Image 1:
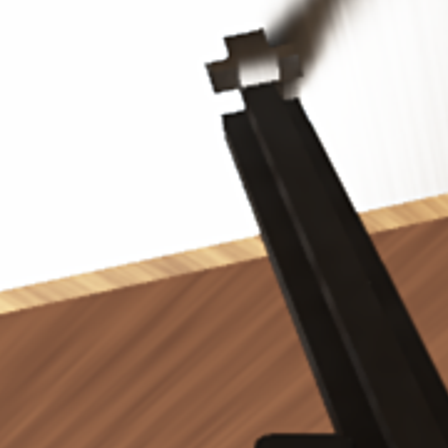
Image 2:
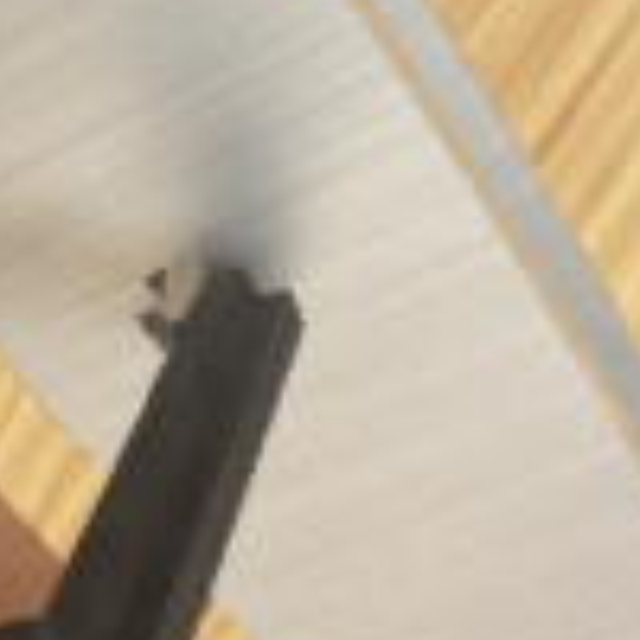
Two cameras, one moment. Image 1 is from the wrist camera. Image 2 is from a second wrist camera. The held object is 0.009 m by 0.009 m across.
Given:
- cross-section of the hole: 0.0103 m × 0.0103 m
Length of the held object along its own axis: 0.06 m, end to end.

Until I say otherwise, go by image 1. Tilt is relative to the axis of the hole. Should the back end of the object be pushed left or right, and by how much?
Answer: Left, 10°
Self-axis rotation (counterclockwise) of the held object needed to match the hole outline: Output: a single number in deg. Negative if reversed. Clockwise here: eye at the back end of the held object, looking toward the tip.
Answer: 8
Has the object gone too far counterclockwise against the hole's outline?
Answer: No
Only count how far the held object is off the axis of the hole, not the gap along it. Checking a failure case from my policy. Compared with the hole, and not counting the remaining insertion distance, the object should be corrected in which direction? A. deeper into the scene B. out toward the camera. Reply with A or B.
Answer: B
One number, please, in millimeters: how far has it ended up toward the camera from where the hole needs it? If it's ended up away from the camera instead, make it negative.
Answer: -4.2 mm
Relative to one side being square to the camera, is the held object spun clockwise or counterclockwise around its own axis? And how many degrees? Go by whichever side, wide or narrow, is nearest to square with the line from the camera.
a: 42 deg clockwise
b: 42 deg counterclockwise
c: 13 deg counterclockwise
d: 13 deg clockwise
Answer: d
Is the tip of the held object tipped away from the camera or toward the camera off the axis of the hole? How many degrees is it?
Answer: away, 5 deg
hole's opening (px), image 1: [253, 69]
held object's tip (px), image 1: [261, 117]
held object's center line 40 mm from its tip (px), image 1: [370, 364]
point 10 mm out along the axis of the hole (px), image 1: [257, 125]
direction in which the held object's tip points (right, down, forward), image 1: [-0.34, -0.55, 0.76]
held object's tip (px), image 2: [245, 320]
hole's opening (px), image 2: [201, 312]
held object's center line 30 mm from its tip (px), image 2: [150, 550]
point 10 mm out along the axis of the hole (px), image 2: [192, 392]
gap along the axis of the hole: 3.4 mm
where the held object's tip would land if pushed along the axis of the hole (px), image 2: [247, 294]
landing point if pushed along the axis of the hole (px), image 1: [260, 99]
